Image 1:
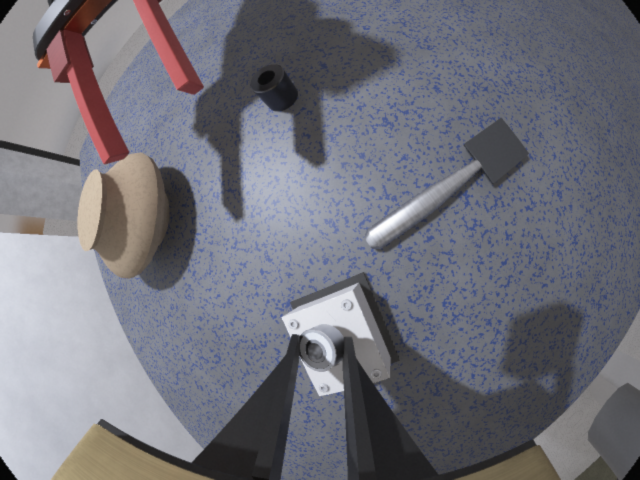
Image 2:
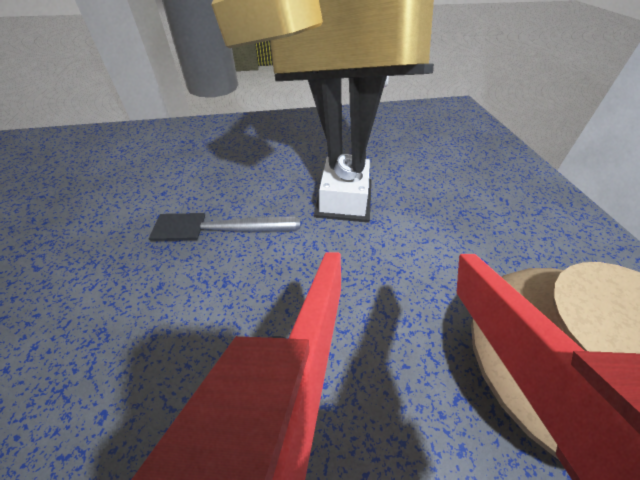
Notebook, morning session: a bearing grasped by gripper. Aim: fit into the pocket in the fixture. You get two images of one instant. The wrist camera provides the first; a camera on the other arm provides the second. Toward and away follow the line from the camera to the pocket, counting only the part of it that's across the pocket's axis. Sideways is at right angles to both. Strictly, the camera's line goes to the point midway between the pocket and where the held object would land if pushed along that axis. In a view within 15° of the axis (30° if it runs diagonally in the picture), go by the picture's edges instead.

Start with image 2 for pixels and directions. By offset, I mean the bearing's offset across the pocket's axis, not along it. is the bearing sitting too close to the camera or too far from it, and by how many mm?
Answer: too close to the camera, 4.4 mm
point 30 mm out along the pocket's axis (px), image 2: (353,145)
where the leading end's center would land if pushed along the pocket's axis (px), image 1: (330,339)
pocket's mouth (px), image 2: (350,175)
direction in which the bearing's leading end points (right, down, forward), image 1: [0.55, 0.04, 0.83]

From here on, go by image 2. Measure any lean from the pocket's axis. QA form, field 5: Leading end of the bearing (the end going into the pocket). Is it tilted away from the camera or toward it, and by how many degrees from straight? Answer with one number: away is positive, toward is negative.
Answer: 9°

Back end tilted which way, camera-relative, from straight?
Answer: Toward the camera.
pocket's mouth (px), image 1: (325,349)
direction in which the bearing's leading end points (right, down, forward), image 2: [-0.26, 0.53, 0.80]
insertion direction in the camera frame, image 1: [0.27, 0.03, 0.96]
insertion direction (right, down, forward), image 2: [-0.02, 0.69, 0.72]
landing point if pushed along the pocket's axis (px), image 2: (345,177)
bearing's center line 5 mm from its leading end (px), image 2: (347,166)

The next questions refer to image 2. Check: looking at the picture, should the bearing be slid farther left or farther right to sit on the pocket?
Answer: Farther right

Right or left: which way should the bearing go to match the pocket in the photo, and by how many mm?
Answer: Right, 4.8 mm
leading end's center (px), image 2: (345,170)

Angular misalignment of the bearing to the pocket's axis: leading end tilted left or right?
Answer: left
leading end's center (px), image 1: (326,344)
